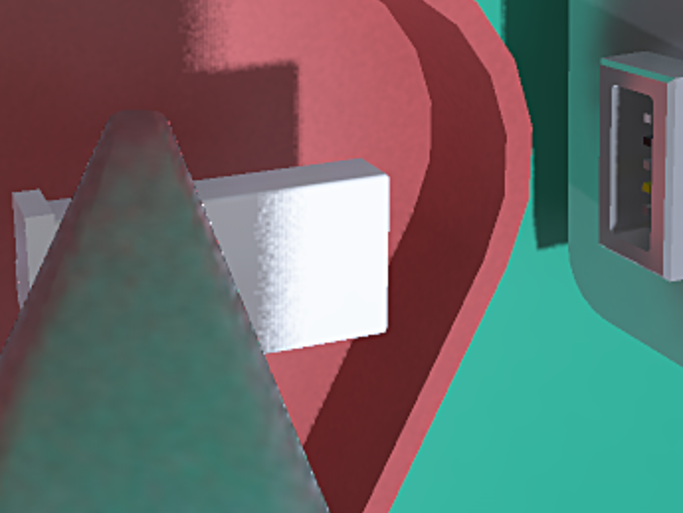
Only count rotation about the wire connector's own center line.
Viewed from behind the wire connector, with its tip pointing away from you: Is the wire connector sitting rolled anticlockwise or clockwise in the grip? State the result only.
anticlockwise
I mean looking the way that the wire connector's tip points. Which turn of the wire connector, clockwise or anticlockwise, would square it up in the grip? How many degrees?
clockwise, 11°
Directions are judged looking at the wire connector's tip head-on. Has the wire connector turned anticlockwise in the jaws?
no
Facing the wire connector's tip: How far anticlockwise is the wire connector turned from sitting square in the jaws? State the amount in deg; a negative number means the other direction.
-11
